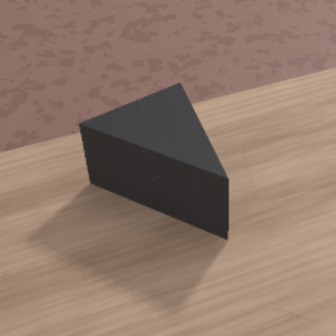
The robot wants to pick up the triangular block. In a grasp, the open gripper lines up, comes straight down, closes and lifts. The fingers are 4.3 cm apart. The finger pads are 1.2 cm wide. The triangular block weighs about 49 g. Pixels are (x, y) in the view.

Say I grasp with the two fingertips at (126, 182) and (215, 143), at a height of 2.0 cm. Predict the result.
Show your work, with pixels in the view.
Way in: clear.
The fingers overlap it by 1.2 cm from their tips.
Width at the pads: 3.0 cm
Once gripped, the pads press on it about 20° from head-on.
Weight: about 49 g
Center of mass: (163, 156), 1.0 cm horizontally from the middle of where it's gripped
The pads can hold that.
Answer: It's held firmly, and lifts cleanly.
